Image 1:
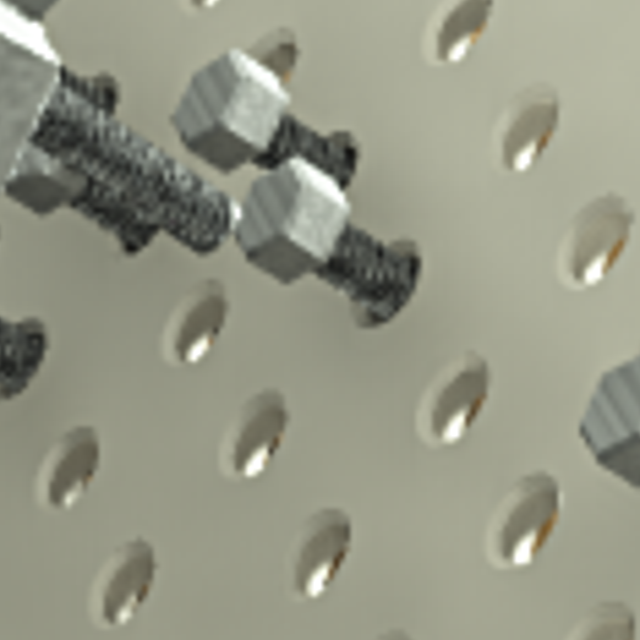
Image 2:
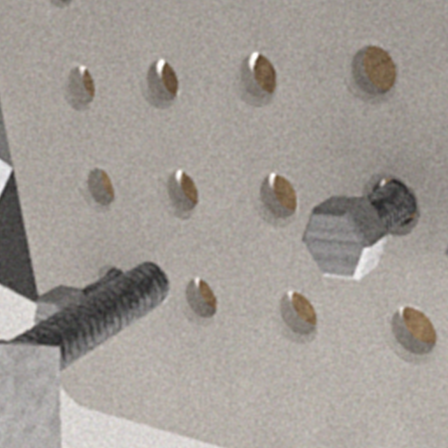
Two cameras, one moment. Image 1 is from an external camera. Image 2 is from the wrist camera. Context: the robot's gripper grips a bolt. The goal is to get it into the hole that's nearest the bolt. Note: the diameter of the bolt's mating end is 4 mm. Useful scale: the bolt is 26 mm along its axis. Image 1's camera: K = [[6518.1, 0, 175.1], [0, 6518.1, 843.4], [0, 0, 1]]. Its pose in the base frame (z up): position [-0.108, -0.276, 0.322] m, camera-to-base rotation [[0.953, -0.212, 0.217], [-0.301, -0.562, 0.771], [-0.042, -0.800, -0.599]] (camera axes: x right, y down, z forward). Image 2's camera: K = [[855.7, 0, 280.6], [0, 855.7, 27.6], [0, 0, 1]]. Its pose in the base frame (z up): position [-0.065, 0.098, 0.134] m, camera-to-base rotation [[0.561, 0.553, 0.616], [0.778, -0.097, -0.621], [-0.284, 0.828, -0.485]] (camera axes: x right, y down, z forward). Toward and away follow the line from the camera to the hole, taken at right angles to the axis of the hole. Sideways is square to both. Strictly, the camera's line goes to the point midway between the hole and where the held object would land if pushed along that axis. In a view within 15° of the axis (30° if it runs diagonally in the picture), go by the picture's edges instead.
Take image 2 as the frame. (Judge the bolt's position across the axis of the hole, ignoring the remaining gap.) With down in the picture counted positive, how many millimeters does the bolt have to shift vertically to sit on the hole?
-1.2 mm
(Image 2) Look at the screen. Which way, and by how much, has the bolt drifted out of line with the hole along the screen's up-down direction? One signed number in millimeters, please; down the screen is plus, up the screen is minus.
+1.2 mm
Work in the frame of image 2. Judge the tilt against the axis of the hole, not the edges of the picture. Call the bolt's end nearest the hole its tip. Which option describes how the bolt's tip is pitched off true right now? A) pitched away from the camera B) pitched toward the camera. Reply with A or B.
A
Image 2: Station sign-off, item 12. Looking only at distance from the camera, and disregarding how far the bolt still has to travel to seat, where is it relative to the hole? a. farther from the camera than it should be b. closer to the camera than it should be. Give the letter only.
b
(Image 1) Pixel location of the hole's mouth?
(452, 399)
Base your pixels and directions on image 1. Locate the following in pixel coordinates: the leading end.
(217, 227)
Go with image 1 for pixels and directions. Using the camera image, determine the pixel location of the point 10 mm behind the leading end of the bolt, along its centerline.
(91, 143)
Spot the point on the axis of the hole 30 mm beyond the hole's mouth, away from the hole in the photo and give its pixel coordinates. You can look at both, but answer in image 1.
(90, 164)
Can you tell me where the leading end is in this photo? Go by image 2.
(153, 282)
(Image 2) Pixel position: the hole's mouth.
(274, 198)
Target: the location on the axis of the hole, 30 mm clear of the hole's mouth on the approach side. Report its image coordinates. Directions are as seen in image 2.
(48, 326)
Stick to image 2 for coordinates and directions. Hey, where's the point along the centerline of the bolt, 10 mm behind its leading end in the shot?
(67, 335)
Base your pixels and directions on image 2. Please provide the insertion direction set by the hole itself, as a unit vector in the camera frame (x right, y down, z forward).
[0.58, -0.17, 0.80]
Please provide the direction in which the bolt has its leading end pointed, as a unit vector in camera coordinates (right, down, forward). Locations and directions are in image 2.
[0.54, -0.16, 0.83]
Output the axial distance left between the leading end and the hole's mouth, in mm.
19.8 mm
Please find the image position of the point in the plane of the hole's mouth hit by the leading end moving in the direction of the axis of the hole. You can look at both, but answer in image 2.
(285, 204)
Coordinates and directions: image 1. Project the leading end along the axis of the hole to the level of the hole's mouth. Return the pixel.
(452, 380)
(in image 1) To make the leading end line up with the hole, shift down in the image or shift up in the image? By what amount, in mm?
Down, 1.0 mm
